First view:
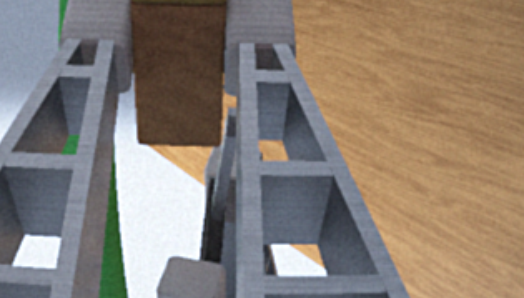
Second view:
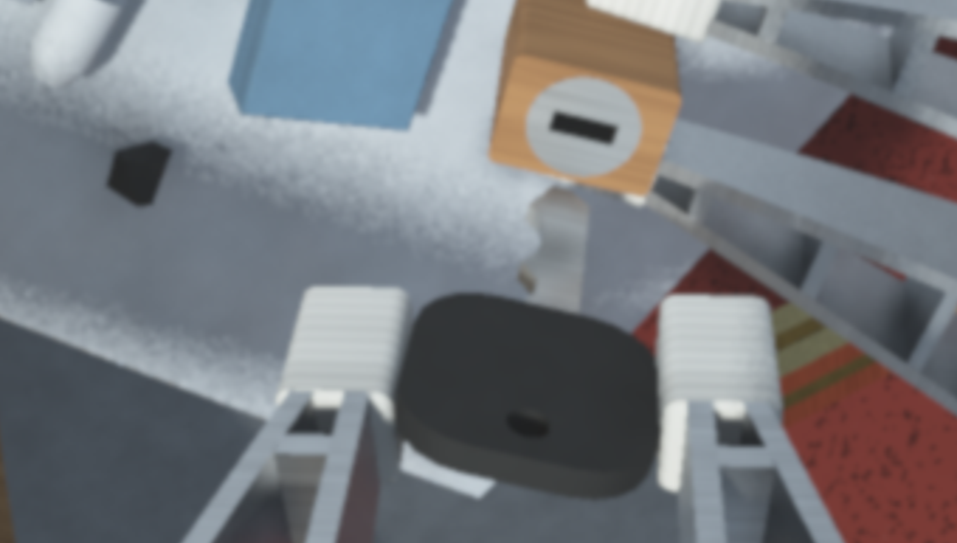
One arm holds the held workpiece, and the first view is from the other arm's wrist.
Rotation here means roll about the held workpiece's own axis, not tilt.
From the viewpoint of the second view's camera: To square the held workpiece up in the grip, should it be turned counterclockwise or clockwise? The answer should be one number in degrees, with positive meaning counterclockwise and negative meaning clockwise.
13

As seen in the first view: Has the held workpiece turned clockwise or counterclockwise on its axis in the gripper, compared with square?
Counterclockwise
